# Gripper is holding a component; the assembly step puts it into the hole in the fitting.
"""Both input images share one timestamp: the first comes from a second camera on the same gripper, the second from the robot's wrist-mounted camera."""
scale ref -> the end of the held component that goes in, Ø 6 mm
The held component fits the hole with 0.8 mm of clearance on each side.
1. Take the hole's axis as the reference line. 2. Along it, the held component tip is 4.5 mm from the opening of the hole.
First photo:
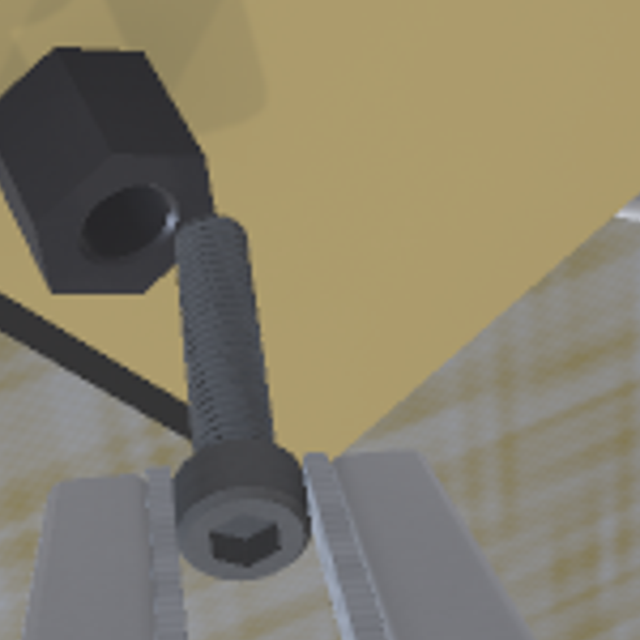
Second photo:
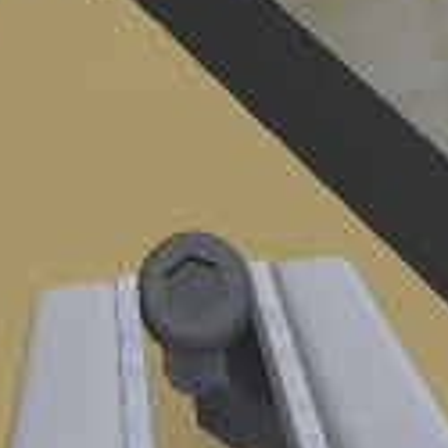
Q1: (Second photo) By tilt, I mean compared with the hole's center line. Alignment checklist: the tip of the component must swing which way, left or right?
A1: right
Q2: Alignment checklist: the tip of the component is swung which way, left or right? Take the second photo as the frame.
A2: left
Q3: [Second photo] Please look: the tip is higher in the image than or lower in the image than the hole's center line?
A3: Lower
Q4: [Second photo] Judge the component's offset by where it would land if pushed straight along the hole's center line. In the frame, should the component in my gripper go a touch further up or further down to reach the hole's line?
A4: up
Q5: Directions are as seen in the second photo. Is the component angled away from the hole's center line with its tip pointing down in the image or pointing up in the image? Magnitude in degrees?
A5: Up, 3 degrees
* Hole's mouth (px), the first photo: (128, 226)
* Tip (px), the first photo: (210, 240)
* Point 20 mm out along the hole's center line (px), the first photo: (226, 411)
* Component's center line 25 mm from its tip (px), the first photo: (238, 486)
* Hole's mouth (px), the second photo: (260, 359)
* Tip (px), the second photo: (194, 364)
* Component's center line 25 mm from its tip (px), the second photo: (194, 300)
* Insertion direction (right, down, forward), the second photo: [0.33, 0.51, 0.79]
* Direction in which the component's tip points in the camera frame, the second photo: [0.01, 0.50, 0.86]
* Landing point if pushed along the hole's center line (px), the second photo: (209, 375)
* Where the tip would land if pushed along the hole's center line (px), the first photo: (188, 202)
